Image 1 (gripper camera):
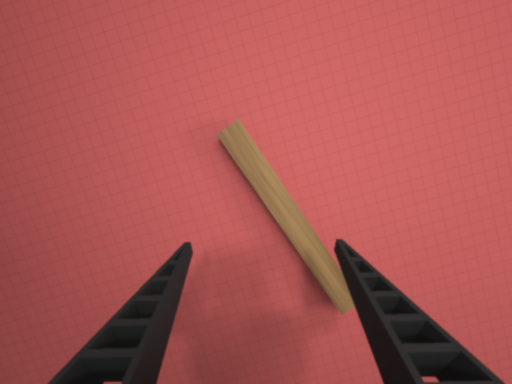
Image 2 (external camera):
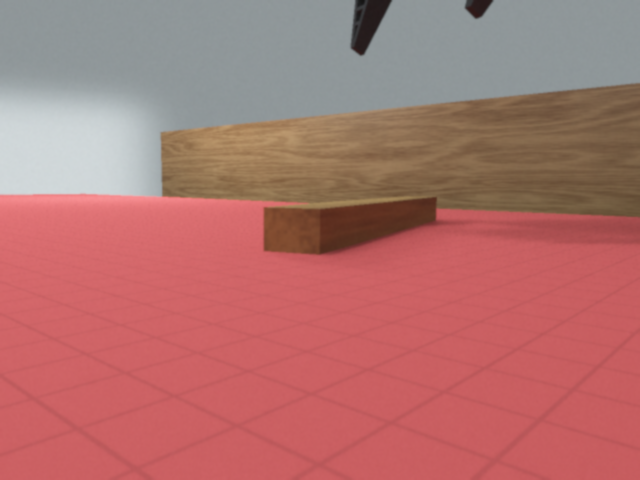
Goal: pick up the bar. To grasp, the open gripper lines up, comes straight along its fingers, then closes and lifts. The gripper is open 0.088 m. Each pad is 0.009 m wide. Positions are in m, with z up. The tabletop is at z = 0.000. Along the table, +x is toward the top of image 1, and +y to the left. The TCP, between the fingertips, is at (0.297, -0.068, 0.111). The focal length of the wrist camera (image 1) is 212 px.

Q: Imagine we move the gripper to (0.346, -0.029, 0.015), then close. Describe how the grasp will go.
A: A finger hits the bar on the way in.
